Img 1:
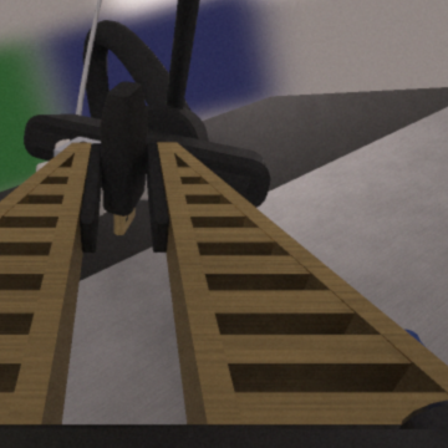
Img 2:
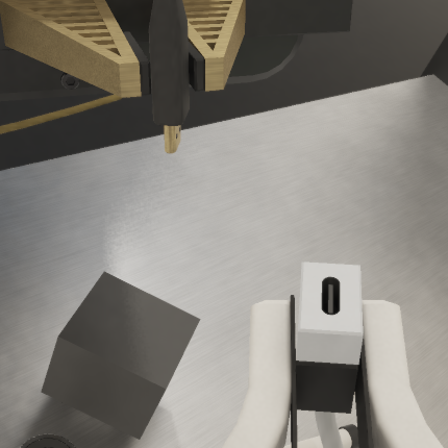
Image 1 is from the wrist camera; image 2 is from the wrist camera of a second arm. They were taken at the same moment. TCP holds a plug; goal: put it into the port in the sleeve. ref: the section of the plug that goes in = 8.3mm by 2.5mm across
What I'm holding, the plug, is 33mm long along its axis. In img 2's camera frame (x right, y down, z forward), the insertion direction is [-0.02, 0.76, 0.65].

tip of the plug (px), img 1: (124, 224)
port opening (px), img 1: (79, 145)
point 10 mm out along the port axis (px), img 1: (81, 118)
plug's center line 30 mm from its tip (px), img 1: (124, 101)
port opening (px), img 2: (330, 295)
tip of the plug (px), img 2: (173, 146)
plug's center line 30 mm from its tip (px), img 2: (168, 7)
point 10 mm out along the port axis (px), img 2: (335, 253)
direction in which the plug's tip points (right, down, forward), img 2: [-0.04, 0.87, 0.50]
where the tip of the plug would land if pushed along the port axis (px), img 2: (173, 150)
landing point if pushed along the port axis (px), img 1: (124, 228)
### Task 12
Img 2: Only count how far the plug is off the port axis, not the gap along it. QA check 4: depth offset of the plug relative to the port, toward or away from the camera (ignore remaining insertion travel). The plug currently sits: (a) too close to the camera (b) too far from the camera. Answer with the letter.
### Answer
b
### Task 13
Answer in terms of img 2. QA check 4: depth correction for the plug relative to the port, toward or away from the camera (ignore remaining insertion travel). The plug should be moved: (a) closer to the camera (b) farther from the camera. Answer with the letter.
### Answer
a
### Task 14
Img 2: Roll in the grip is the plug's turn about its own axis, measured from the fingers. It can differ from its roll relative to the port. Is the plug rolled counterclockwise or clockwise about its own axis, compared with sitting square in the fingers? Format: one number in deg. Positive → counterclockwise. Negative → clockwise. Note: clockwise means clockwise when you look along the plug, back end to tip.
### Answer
-22.9
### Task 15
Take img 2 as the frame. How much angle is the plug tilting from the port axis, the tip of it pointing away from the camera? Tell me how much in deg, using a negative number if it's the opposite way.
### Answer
-10.6
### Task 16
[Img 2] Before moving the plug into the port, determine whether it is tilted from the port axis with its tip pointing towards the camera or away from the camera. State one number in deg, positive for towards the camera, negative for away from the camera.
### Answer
+10.6
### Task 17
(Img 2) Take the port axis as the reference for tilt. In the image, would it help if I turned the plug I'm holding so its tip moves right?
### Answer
Yes
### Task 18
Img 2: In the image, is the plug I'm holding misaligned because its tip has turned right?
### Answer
No
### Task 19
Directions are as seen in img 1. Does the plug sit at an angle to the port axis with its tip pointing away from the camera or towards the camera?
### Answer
away
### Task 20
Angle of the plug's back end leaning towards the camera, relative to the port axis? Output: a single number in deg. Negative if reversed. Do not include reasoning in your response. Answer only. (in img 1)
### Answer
+9.3
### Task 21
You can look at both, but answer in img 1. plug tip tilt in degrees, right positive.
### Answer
5.4
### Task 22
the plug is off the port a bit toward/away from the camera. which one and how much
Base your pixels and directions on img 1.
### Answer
toward, 52 mm
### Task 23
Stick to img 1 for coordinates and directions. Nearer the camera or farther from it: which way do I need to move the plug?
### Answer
Farther from it.
